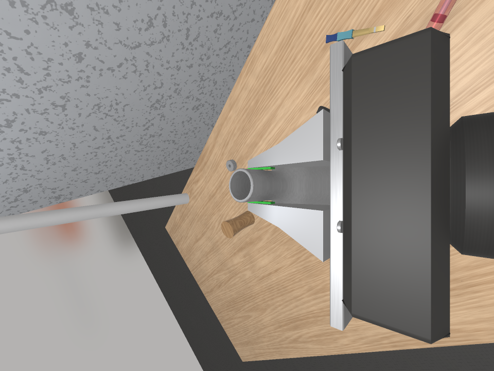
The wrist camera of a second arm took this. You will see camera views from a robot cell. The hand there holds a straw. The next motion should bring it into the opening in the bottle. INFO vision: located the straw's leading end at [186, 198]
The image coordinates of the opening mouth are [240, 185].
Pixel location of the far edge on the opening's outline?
[230, 186]
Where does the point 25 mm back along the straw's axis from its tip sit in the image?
[150, 203]
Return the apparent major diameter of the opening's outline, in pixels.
29
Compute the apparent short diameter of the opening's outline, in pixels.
20
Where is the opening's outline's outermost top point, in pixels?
[239, 171]
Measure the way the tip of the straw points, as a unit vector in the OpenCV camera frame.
[0.69, -0.09, 0.72]
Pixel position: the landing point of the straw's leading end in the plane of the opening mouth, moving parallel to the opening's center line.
[189, 198]
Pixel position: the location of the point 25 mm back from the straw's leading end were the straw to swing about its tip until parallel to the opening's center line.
[150, 200]
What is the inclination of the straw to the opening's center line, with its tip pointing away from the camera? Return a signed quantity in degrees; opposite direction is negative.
-1
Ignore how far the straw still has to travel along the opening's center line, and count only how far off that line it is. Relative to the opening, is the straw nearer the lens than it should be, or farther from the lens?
Farther
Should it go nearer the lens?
Yes
